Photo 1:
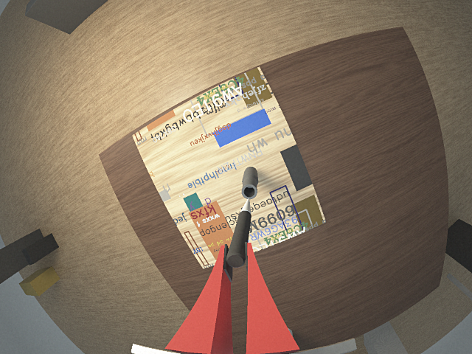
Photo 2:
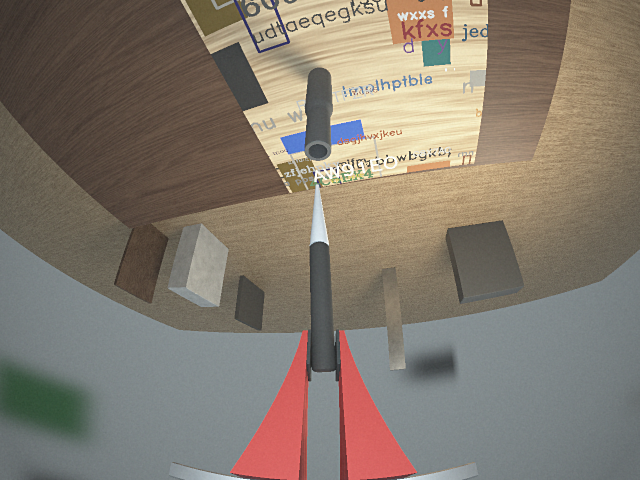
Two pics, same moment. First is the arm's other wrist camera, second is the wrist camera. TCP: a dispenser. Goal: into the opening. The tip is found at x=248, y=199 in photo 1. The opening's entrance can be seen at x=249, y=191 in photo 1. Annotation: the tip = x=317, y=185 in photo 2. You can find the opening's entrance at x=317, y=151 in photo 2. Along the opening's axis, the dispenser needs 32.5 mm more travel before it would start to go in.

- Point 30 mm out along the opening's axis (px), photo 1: x=248, y=199
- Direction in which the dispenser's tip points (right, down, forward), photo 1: [0.11, -0.18, 0.98]
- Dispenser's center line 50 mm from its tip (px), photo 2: x=319, y=255
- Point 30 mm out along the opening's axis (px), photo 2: x=317, y=181
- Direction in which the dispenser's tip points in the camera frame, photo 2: [-0.04, -0.84, 0.54]
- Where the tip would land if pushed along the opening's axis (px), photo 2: x=317, y=152
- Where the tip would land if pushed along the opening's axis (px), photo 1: x=249, y=191
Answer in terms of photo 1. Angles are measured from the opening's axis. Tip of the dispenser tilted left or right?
Right
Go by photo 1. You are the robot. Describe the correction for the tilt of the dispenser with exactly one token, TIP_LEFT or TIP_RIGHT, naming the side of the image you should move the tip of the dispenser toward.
TIP_LEFT
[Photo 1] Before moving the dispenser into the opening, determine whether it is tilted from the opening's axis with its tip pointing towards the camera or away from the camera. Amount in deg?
Towards, 1 degree
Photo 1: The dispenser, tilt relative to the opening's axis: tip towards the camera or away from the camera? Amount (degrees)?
Towards, 1 degree
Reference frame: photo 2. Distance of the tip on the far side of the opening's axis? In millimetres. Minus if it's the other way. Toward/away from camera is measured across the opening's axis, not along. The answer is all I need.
+1
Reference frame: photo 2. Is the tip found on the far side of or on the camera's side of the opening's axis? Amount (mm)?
Far side, 1 mm
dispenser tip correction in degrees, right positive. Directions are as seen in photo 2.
2
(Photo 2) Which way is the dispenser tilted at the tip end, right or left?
Left
